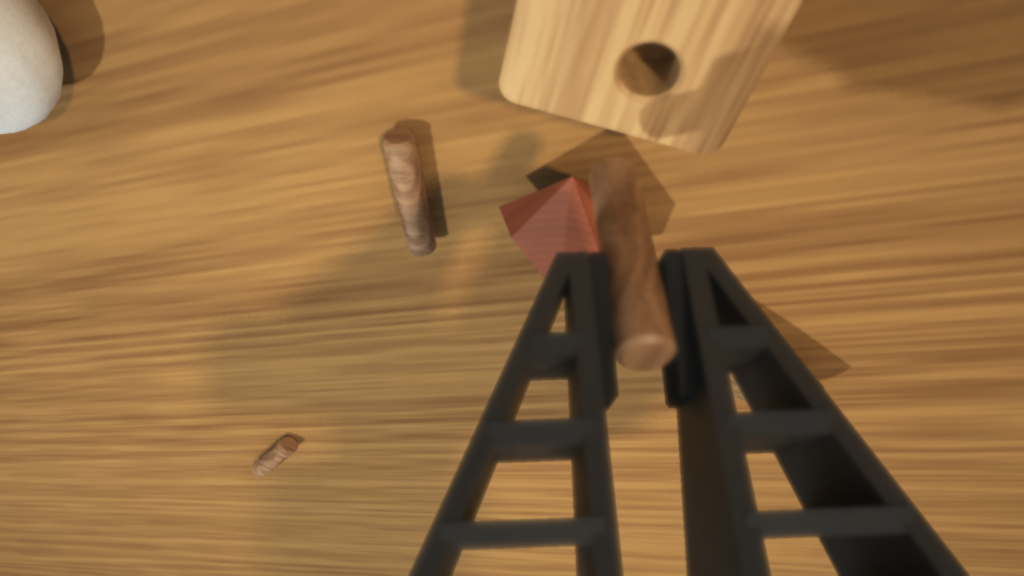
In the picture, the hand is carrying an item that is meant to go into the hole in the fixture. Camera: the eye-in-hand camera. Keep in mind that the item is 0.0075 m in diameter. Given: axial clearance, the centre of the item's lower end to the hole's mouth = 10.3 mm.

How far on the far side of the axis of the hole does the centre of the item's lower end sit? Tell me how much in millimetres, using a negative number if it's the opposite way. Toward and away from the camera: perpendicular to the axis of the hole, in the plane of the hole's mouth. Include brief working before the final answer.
Tip at (612, 172), hole at (649, 73)
Gap along the axis ≈ 10.3 mm
Pushed straight in, it lands at (617, 132)
Its miss has a component of 61.2 px farther from the camera
Scale that way ≈ 5.42 px/mm
Offset = 61.2 / 5.42 = 11.3 mm
So: 11.3
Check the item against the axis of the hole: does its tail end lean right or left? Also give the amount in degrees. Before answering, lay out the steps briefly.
Tip at (612, 172)
30 mm back along its center line: (641, 326)
If it were straight, that would be at (594, 324)
The difference has a component of 46.8 px right
At about 7.92 px/mm, that's 46.8 / 7.92 = 5.9 mm
Its tail end leans asin(5.9 / 30) = 11° that way, so its tip points left
So: 11° right
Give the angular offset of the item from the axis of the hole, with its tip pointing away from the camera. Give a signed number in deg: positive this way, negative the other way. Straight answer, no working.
-1
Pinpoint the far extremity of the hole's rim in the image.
(646, 99)
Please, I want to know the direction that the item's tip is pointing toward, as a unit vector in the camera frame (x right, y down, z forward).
[-0.03, -0.76, 0.65]
